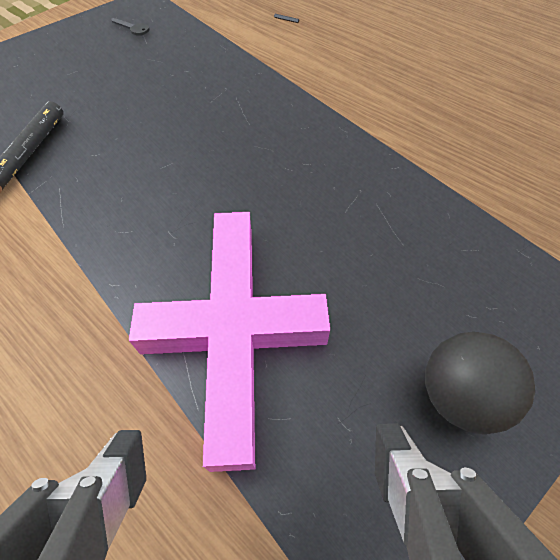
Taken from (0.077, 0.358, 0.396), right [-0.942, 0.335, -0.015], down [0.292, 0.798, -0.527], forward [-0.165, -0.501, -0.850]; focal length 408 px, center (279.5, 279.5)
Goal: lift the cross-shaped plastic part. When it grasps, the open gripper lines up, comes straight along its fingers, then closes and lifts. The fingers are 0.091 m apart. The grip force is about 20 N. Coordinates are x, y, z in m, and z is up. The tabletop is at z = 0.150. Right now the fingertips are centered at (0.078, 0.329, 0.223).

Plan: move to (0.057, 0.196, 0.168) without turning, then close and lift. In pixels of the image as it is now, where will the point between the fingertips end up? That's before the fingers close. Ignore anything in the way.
(232, 257)

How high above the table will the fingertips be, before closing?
0.018 m

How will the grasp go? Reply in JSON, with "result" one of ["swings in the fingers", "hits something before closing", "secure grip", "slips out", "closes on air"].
{"result": "secure grip"}
